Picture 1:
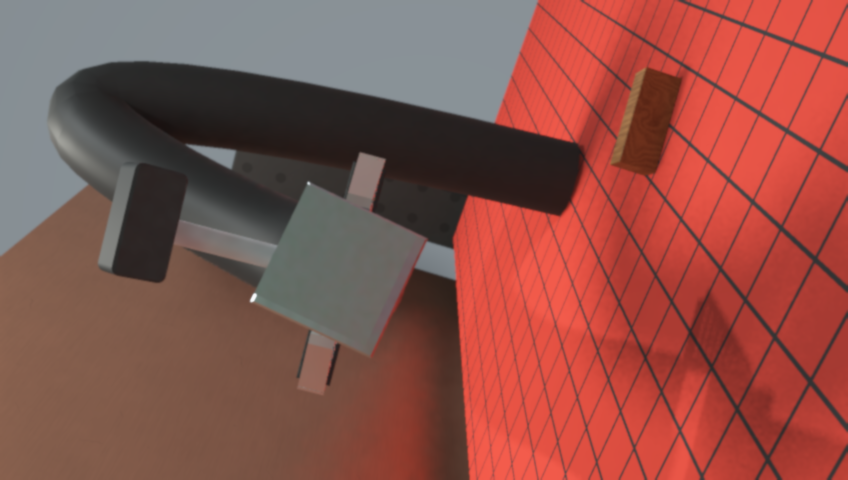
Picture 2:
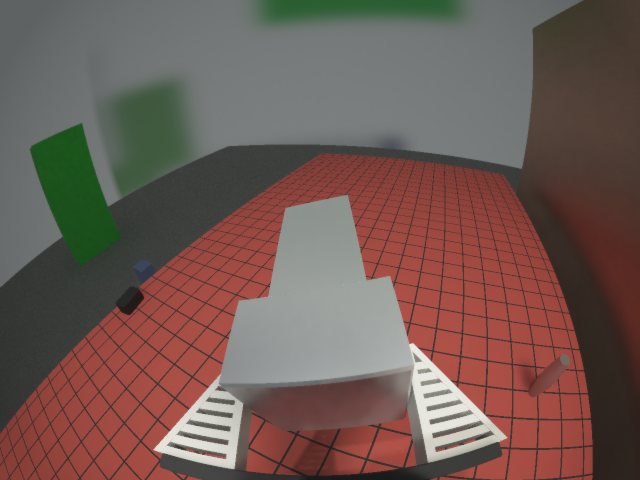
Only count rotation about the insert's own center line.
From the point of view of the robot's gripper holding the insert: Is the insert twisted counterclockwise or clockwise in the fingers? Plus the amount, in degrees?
Counterclockwise, 10.8°

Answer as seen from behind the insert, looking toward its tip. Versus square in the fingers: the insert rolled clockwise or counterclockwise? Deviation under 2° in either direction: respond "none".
Counterclockwise

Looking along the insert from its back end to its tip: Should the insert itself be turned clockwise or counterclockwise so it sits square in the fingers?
Clockwise

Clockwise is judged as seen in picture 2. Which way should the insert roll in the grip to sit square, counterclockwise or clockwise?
Clockwise
